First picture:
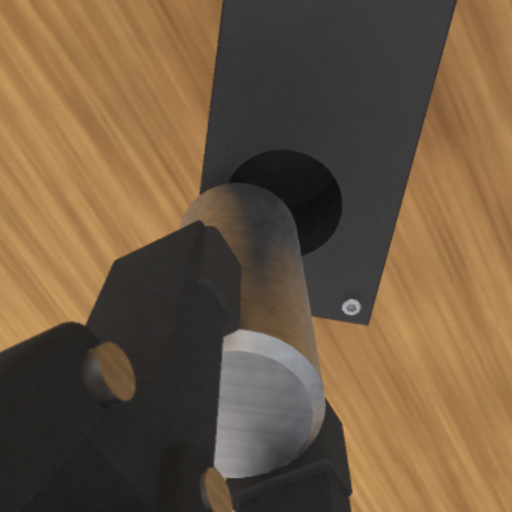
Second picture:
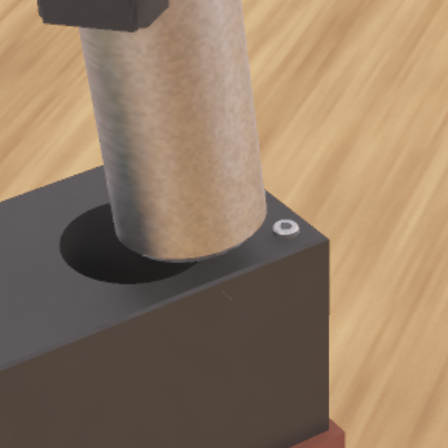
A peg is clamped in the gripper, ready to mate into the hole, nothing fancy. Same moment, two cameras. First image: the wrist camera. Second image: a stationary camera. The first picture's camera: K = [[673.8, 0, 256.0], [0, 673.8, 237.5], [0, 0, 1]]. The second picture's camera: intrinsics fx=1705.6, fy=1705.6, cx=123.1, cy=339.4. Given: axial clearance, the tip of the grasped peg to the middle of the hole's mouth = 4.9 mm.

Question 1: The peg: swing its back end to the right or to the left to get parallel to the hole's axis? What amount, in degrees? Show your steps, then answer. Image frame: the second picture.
Leading end at (191, 227)
30 mm back along its center line: (168, 69)
If it were straight, that would be at (183, 71)
The difference has a component of 15.1 px to the left
At about 6.19 px/mm, that's 15.1 / 6.19 = 2.4 mm
Its back end leans asin(2.4 / 30) = 5° that way, so its leading end points to the right
So: Right, 5°

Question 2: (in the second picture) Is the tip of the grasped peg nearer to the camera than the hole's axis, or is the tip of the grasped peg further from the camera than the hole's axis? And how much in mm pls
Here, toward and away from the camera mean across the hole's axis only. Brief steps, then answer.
The second picture: leading end at (191, 227), hole at (135, 239)
The first picture: leading end at (238, 235), hole at (282, 206)
Let g be the gap along the axis, d the offset away from the second picture's camera, and s the offset to the right in the second picture
s ≈ 10.0 mm
In the second picture it looks 1.4 mm out along the axis: 0.83 g + 0.56 d - 0.01 s = 1.4
In the first picture it looks -9.3 mm across the axis (right is positive): 0.83 d - 0.56 s = -9.3
Solving: g = 4.8 mm, d = -4.5 mm
So: Nearer, 4.5 mm

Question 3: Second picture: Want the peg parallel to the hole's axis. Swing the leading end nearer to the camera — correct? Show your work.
If it were straight, the peg would be seen about 57° from end-on
It's seen about 59° from end-on
Its back end leans 59 - 57 = 2° further from the camera, so its leading end points nearer to the camera
So: No
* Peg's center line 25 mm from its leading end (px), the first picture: (236, 289)
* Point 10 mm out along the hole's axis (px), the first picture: (281, 225)
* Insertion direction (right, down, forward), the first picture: [0.07, -0.45, 0.89]
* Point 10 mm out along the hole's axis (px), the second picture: (131, 191)
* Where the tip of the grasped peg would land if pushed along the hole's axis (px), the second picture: (193, 250)
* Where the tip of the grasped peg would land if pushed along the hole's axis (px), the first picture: (240, 225)
